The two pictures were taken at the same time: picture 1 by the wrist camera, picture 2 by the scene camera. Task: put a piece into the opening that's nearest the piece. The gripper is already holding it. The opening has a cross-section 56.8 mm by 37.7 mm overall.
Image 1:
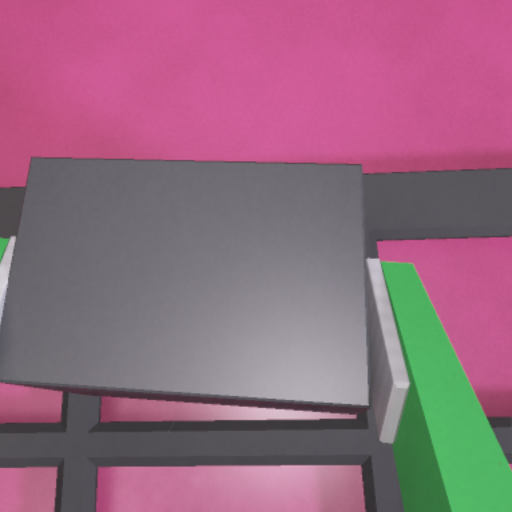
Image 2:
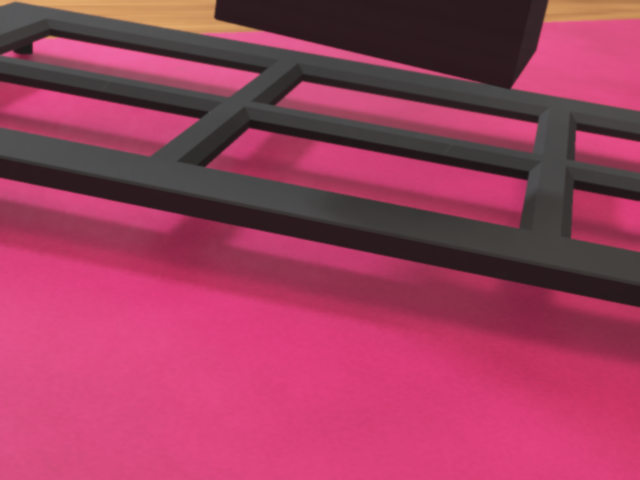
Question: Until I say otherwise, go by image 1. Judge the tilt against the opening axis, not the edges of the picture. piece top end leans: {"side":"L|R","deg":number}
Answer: {"side":"L","deg":2}

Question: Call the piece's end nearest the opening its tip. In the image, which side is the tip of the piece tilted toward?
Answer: Right

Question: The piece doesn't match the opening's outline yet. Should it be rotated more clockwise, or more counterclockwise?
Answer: It should be rotated more counterclockwise.

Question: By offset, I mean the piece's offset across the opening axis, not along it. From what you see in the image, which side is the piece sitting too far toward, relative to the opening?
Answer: The right

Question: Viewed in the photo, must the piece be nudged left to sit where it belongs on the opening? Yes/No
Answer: Yes
